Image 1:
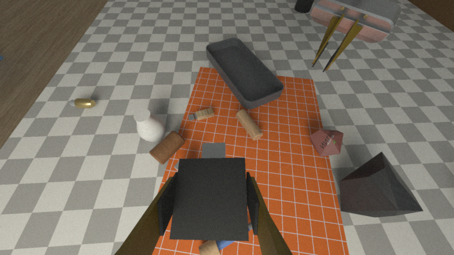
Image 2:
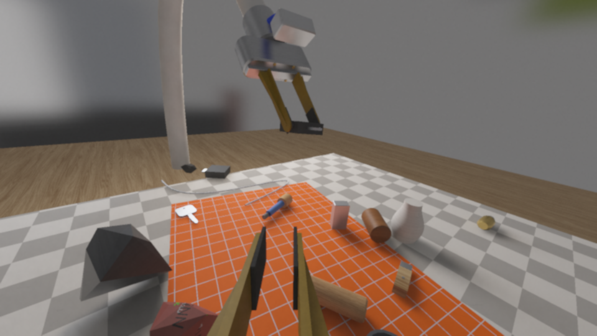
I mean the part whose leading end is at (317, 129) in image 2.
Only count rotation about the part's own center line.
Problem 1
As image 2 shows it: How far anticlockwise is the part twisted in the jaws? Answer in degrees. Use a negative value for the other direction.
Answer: -7
